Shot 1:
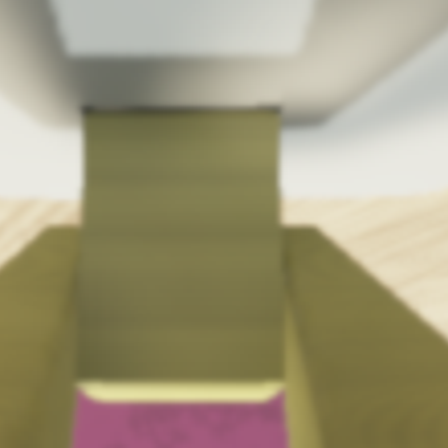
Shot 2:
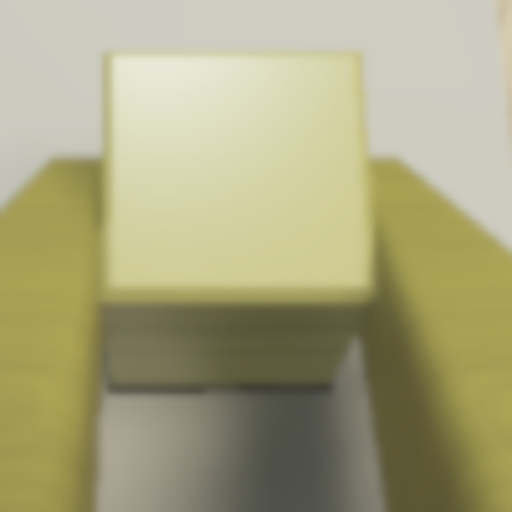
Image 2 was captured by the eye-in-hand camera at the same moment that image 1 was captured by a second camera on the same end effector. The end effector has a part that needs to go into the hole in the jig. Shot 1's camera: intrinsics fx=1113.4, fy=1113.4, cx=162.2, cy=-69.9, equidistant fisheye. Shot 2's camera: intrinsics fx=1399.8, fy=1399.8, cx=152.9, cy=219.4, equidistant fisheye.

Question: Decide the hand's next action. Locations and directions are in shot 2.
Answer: It's lined up and straight, so slide it straight in.
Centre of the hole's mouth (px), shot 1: (180, 132)
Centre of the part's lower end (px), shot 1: (181, 134)
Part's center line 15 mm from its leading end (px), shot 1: (181, 275)
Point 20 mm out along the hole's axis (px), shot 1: (180, 321)
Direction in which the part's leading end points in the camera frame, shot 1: [0.01, -0.90, 0.44]
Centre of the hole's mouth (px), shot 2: (219, 284)
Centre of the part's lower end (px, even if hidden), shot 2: (218, 282)
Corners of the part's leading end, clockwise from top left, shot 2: (120, 189), (313, 189), (321, 378), (118, 379)
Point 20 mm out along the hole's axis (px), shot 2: (231, 206)
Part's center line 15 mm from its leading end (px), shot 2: (227, 226)
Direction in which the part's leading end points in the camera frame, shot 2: [0.00, 0.34, 0.94]
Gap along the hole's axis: 0.2 mm
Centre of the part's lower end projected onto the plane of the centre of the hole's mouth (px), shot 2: (218, 282)
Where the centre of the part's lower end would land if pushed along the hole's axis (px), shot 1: (181, 132)
